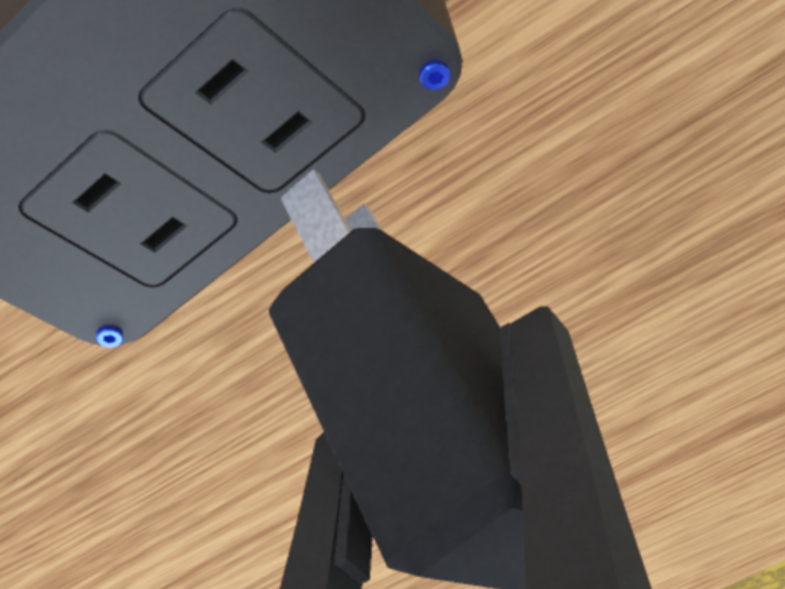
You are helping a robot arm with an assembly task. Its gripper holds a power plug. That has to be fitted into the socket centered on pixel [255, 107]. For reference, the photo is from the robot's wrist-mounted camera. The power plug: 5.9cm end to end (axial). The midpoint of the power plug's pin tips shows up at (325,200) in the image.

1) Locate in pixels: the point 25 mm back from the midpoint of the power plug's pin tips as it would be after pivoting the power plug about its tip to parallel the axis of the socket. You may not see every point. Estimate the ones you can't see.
(342,327)

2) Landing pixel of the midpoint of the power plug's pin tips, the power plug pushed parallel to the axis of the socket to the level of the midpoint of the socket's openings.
(319,153)

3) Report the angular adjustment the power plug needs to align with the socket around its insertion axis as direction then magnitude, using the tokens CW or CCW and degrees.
CCW 4

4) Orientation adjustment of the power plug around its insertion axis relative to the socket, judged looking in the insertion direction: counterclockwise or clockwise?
counterclockwise

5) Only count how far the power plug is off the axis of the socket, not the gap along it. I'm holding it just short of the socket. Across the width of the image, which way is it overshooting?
To the right.

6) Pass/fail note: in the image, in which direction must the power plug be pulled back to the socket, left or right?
Left

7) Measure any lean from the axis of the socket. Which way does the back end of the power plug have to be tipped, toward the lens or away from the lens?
Toward the lens

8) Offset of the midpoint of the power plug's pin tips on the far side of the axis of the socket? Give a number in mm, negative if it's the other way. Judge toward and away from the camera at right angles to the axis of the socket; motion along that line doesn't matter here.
9.3

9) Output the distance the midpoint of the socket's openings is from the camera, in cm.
15.7 cm

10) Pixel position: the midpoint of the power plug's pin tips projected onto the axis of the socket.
(258,155)

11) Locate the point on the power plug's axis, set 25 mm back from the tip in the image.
(396,330)

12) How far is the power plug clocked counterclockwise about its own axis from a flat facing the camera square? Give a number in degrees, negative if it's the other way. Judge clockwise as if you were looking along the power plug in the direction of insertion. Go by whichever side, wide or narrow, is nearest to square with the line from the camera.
19

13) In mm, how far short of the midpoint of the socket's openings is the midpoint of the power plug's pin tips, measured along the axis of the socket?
11.0 mm
